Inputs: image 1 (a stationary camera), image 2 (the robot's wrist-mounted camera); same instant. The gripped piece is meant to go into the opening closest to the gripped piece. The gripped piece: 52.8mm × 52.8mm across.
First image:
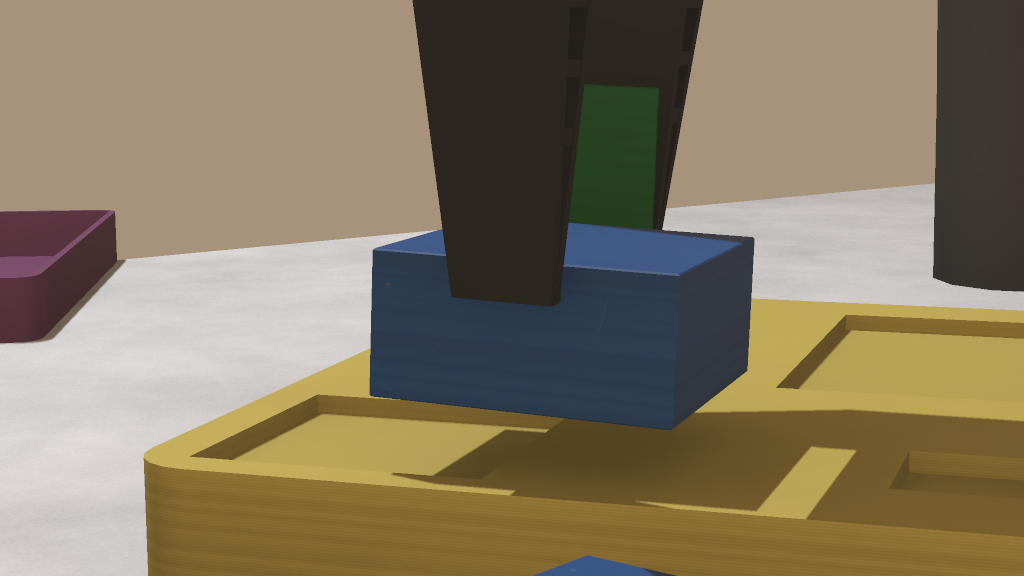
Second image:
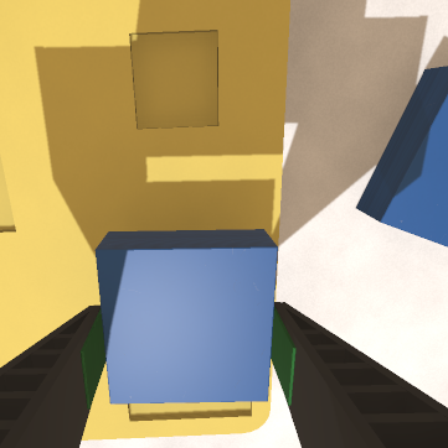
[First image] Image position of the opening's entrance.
(391, 432)
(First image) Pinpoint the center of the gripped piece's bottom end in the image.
(567, 383)
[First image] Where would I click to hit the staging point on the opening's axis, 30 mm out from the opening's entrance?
(388, 271)
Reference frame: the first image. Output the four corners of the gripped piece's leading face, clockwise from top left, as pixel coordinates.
(369, 396), (481, 345), (747, 372), (672, 431)
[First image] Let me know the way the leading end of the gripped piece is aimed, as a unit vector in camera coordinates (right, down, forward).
[-0.03, 0.99, 0.16]
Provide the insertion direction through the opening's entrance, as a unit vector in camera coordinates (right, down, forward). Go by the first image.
[0.01, 0.99, 0.15]
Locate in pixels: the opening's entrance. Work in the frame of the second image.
(188, 366)
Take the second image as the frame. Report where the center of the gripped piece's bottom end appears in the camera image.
(187, 302)
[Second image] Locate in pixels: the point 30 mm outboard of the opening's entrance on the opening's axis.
(190, 410)
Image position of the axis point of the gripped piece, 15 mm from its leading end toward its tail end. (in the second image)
(187, 318)
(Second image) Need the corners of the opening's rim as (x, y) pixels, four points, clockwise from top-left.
(116, 310), (254, 304), (251, 416), (129, 421)
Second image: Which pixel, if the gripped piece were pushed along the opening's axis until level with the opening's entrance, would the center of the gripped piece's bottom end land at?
(187, 290)
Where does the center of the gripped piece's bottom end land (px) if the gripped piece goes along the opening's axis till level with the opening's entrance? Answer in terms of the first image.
(567, 446)
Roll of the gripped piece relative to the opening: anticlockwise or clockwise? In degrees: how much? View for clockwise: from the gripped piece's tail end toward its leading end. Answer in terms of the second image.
1 degree clockwise
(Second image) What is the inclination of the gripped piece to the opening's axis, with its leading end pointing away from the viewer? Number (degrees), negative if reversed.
2
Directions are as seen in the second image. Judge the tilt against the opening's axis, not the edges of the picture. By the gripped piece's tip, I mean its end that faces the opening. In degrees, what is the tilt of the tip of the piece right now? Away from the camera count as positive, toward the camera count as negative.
+2°
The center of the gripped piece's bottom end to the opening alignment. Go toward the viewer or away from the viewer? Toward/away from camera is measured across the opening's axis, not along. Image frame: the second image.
away
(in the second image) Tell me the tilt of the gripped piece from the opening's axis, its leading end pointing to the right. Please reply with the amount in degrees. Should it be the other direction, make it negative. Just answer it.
1
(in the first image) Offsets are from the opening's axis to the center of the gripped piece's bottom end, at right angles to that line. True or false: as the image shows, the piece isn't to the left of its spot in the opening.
True
